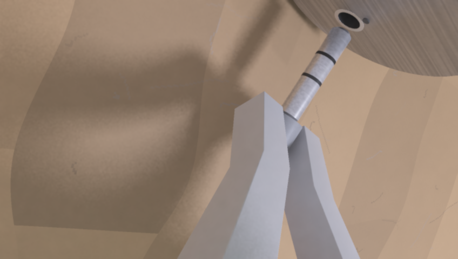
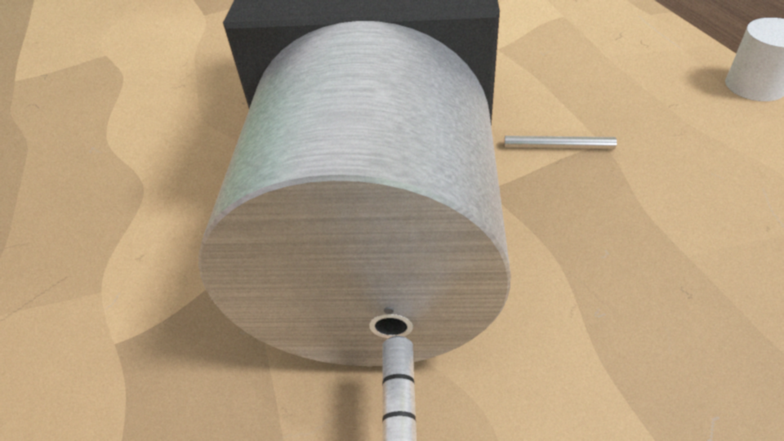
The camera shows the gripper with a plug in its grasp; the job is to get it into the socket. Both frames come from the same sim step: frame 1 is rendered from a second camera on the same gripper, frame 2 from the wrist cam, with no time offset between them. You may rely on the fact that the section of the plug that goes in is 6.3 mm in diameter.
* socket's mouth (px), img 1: (348, 20)
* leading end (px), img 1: (342, 31)
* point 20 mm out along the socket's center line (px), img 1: (310, 77)
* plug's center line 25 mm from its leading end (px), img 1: (296, 103)
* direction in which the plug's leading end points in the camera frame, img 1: [0.55, -0.84, 0.04]
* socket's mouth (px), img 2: (391, 326)
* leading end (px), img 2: (397, 341)
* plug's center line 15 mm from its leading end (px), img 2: (398, 410)
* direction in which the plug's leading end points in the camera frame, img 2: [-0.02, -0.74, 0.67]
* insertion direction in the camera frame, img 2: [0.04, -0.73, 0.69]
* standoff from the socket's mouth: 2.7 mm
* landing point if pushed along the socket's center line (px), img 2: (397, 329)
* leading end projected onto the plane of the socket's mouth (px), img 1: (348, 23)

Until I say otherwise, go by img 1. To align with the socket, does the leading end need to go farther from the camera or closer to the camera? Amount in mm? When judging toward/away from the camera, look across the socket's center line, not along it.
closer, 1.9 mm

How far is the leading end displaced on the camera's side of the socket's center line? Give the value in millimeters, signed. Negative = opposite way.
-1.9

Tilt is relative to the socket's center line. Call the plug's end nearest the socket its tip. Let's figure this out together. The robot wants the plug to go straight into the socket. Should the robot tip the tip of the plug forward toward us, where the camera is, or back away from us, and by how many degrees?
Back away from us, 3 degrees.

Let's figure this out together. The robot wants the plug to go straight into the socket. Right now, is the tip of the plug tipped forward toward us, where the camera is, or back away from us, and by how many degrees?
Forward toward us, 3 degrees.

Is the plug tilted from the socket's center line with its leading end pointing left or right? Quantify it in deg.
left, 1 degree
